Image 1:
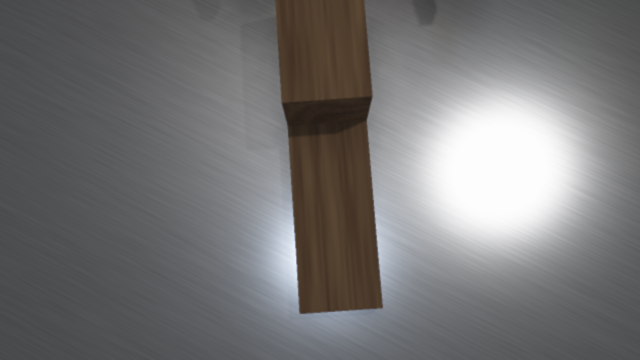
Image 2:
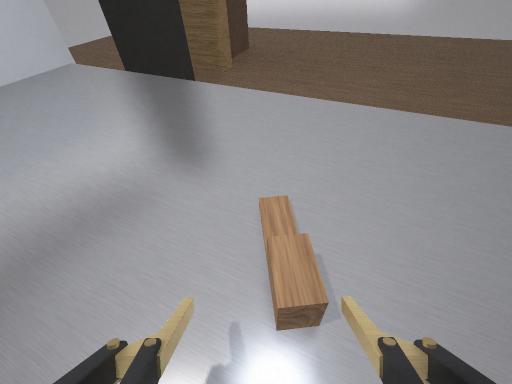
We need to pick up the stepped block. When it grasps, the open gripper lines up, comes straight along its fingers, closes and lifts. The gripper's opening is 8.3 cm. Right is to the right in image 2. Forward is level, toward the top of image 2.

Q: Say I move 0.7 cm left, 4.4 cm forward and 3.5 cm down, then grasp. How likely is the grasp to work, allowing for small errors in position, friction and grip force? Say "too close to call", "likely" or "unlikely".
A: unlikely

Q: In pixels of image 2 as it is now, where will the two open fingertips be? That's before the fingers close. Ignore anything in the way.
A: [205, 266] and [309, 264]

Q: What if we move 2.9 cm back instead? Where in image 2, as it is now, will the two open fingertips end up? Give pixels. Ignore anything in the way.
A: [182, 367] and [357, 367]

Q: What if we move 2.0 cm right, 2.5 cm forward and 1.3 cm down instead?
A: [233, 273] and [358, 272]
